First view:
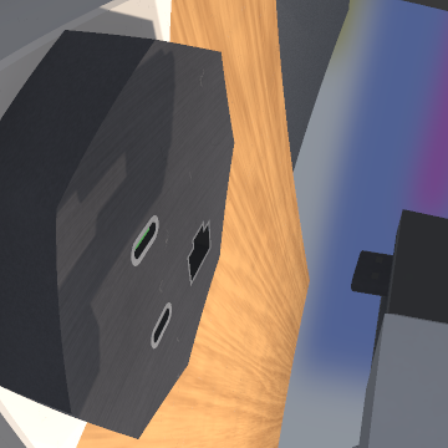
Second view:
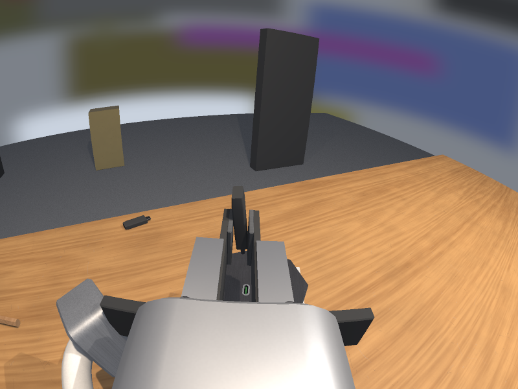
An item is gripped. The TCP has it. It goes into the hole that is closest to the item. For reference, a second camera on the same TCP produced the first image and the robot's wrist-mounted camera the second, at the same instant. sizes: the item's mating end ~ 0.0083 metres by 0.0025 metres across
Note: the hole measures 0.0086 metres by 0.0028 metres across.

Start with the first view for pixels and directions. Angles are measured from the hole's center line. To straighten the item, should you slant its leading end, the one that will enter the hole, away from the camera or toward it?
toward
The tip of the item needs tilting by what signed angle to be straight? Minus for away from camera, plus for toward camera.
+7°
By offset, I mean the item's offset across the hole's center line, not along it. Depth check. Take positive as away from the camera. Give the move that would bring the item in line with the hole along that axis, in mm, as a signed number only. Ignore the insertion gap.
+2.6
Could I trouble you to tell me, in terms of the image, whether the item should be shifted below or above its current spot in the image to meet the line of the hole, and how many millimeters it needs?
Below, 2.6 mm
